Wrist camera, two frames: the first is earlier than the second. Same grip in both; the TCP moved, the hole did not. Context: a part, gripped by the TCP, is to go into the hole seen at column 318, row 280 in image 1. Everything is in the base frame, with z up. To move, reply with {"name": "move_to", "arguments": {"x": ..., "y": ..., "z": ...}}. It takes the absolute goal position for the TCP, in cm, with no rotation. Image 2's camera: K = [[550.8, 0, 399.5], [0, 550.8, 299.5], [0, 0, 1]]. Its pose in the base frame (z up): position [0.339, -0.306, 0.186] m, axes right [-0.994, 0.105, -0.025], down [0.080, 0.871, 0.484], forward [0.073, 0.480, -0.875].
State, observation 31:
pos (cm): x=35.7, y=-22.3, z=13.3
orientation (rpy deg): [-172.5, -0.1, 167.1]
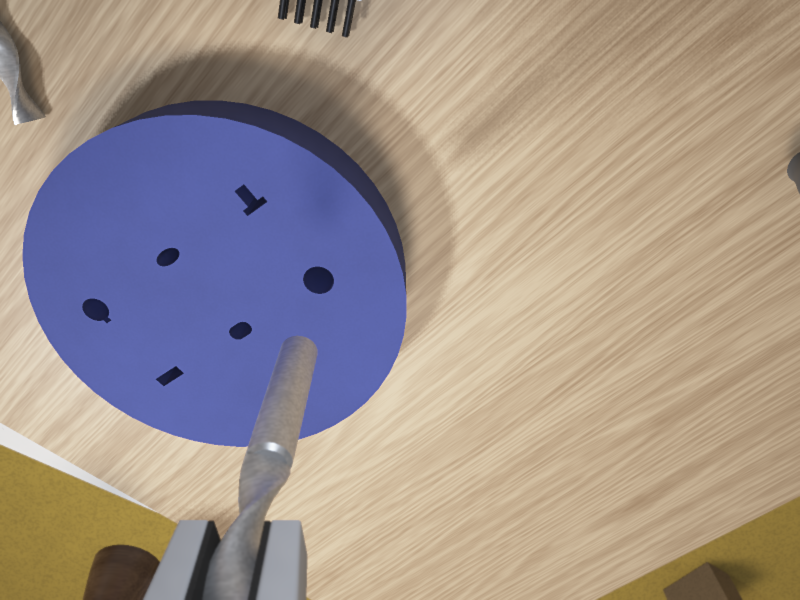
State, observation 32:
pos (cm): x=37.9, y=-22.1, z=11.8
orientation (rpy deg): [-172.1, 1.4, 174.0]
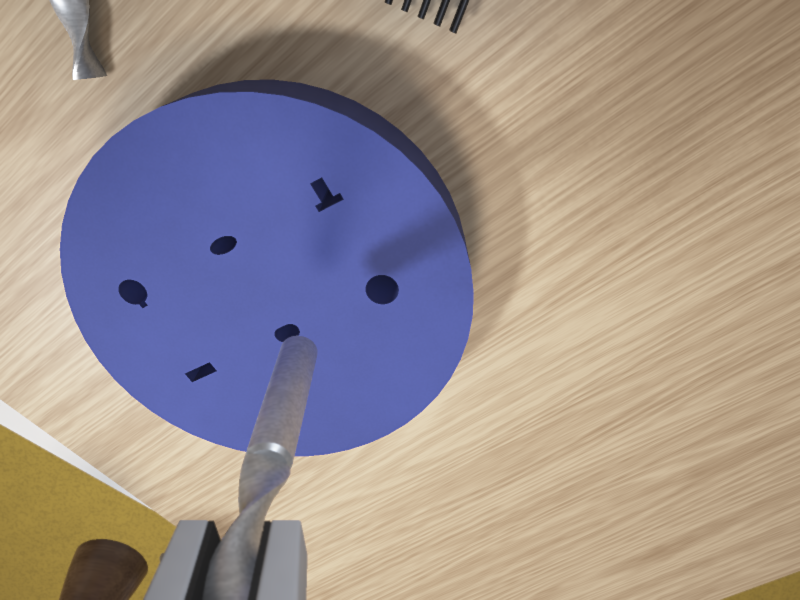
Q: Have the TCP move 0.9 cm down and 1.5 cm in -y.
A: {"name": "move_to", "arguments": {"x": 37.9, "y": -23.6, "z": 10.9}}
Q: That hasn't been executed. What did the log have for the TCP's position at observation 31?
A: x=35.7, y=-22.3, z=13.3
